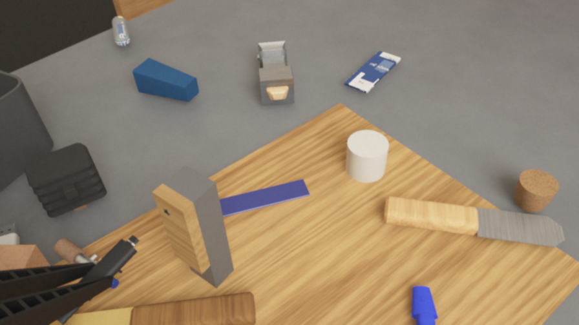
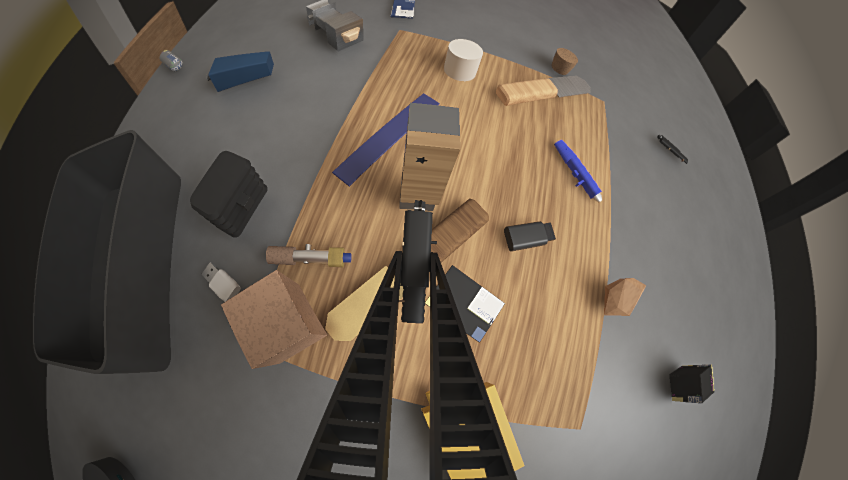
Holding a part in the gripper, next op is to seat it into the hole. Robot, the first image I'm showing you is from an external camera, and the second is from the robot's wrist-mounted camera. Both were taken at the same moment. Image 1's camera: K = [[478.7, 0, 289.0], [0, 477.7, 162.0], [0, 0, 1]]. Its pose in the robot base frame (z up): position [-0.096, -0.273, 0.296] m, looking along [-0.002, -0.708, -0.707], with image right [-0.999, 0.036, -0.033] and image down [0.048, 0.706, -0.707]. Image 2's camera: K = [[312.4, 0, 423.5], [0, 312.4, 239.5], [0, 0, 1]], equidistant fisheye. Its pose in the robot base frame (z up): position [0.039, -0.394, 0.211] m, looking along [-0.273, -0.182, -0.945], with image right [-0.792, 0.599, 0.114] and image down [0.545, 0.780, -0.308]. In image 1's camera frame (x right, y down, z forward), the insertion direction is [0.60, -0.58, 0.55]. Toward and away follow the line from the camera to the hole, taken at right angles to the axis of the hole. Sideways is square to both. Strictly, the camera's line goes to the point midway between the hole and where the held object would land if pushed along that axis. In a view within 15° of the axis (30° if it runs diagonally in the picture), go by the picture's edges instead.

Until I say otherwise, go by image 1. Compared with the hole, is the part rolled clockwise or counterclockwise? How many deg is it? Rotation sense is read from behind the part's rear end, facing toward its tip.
Can't tell exactly from this view: somewhere between 13 deg clockwise and 15 deg counterclockwise. A closer look or another angle would help.

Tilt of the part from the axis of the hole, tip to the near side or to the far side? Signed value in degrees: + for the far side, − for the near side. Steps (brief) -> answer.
If it were straight, the part would be seen about 75° from end-on
It's seen about 83° from end-on
Its rear end leans 83 - 75 = 8° to the far side, so its tip points to the near side
Answer: -8

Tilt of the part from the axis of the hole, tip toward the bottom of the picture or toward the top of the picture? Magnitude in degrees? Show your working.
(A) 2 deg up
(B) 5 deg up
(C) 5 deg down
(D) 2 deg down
Tip at (136,238)
20 mm back along its center line: (109,265)
If it were straight, that would be at (107,262)
The difference has a component of 3.5 px toward the bottom of the picture
At about 1.87 px/mm, that's 3.5 / 1.87 = 1.9 mm
Its rear end leans asin(1.9 / 20) = 5° that way, so its tip points toward the top of the picture
Answer: B
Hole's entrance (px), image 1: (166,212)
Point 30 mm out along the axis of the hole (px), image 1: (126,247)
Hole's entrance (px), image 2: (421,160)
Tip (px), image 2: (419,201)
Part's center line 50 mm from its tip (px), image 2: (413,310)
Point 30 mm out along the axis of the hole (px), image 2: (419,215)
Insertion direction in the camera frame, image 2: [0.03, -0.95, 0.31]
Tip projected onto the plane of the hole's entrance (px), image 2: (421,160)
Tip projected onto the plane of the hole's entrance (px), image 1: (166,212)
